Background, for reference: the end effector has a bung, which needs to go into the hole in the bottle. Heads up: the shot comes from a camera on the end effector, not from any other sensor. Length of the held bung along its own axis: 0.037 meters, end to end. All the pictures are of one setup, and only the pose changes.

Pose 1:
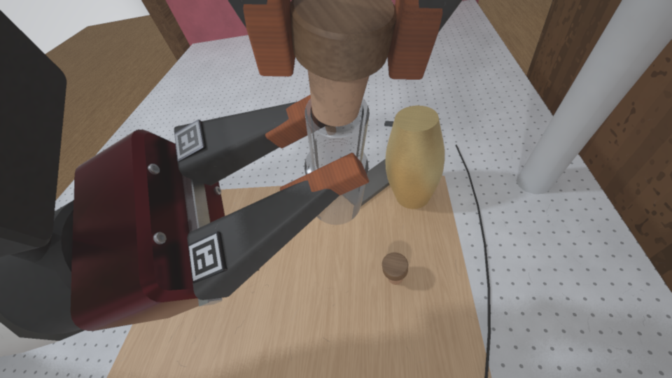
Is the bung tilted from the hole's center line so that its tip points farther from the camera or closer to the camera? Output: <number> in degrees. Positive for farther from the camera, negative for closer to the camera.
-3.4
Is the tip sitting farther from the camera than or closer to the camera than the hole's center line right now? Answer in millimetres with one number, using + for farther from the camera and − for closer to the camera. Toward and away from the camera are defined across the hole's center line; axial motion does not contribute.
-1.7
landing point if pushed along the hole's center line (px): (335, 114)

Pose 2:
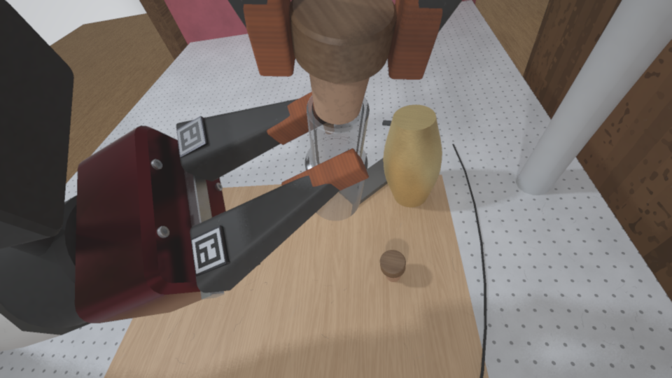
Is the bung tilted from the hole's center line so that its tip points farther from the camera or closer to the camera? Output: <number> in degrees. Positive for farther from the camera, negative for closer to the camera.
0.0
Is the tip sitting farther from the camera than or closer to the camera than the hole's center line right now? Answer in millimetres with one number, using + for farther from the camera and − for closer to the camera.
-3.6
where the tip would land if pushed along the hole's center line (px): (337, 114)

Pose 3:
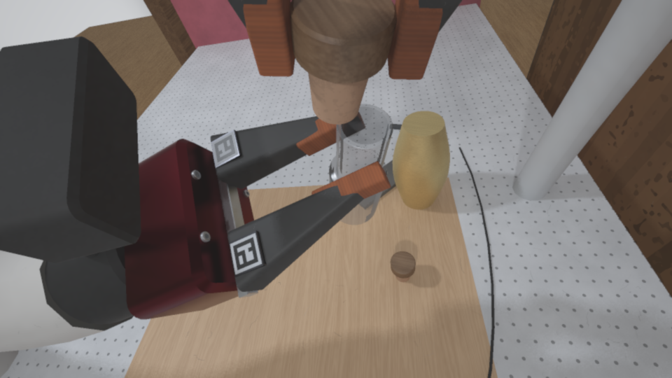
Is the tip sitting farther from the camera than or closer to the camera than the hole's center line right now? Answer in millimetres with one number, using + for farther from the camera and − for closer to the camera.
-6.6
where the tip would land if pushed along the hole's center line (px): (335, 135)

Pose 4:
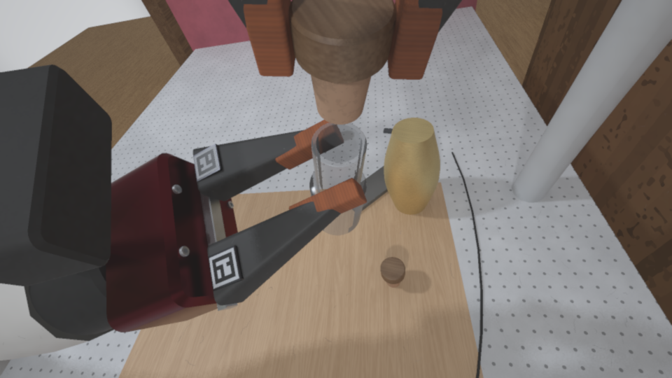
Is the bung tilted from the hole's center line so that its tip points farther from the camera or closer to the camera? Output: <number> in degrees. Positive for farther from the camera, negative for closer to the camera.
0.0
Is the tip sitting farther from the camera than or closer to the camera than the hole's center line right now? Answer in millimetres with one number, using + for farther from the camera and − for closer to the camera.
0.0
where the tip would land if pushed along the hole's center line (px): (339, 142)

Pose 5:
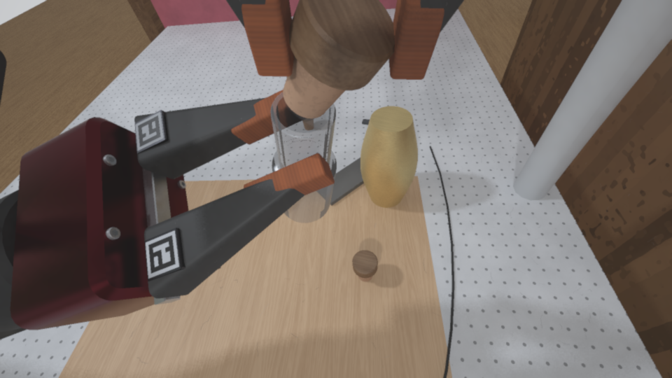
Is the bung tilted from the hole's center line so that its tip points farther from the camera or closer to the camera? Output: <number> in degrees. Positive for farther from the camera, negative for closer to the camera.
5.7
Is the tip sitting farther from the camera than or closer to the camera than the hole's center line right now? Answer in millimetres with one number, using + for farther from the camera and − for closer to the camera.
2.1
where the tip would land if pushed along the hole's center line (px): (306, 106)

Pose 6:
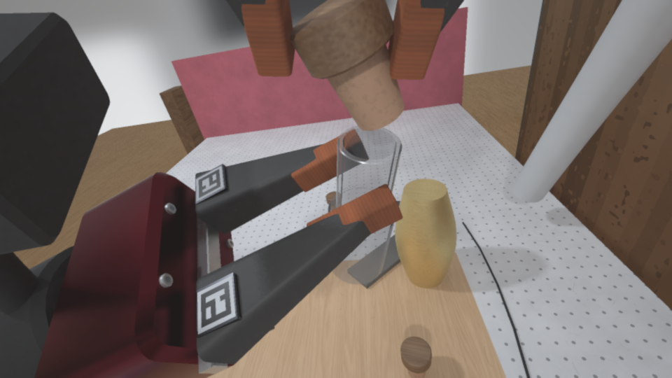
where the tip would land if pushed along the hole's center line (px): (376, 143)

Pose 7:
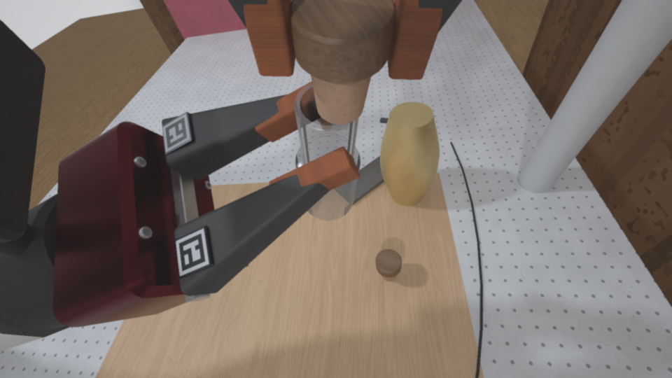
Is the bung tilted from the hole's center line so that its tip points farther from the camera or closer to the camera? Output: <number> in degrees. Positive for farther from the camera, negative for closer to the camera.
-0.5
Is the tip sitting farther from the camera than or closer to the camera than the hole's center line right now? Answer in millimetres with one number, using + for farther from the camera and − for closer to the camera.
-1.3
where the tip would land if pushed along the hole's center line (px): (340, 106)

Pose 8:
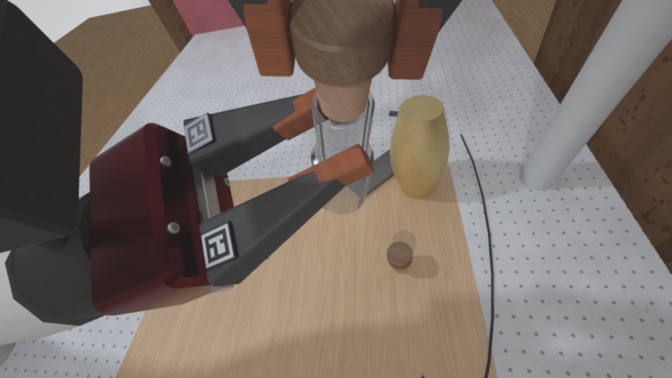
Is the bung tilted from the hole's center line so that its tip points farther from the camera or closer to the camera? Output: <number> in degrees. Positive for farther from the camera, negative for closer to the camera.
2.7
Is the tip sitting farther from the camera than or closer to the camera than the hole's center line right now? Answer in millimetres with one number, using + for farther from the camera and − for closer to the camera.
-3.2
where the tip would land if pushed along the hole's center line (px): (343, 109)
